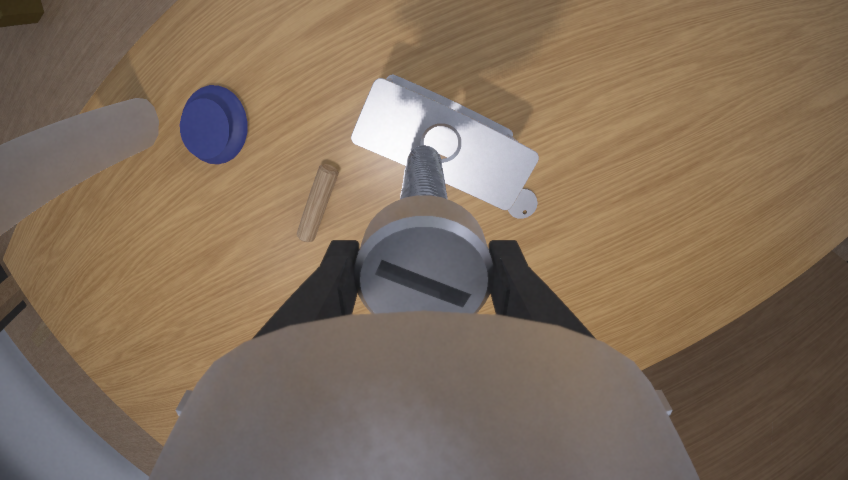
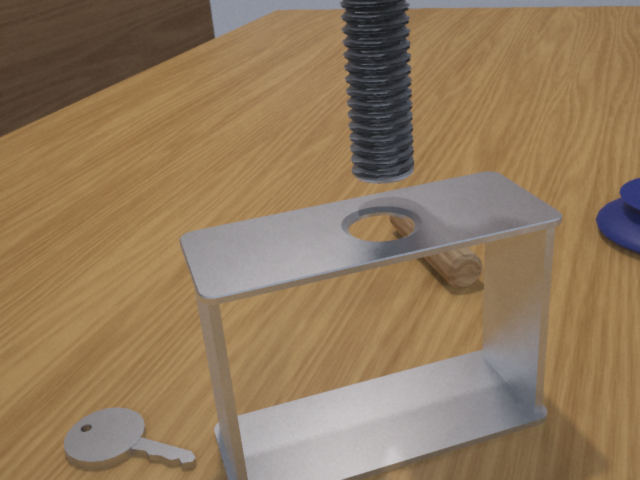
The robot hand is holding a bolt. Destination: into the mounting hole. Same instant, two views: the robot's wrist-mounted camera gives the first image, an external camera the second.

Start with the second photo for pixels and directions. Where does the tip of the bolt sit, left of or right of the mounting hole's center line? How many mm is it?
right, 1.2 mm
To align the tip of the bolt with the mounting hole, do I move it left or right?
left
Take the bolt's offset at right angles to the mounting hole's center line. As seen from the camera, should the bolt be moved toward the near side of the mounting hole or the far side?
near
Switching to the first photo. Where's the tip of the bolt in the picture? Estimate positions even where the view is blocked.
(423, 161)
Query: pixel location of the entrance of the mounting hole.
(441, 143)
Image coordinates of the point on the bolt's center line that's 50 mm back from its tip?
(423, 190)
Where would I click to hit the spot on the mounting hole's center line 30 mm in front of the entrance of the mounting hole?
(443, 155)
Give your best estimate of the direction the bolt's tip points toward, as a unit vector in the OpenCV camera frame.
[0.00, -0.46, 0.89]
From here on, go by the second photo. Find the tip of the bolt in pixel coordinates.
(383, 172)
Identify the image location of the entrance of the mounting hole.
(381, 223)
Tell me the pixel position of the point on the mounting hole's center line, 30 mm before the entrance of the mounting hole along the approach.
(376, 127)
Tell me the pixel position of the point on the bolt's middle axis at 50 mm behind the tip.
(374, 6)
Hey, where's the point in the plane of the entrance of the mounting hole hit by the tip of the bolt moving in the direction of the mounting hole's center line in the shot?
(384, 205)
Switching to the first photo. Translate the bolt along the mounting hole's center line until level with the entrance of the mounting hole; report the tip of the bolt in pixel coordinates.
(424, 156)
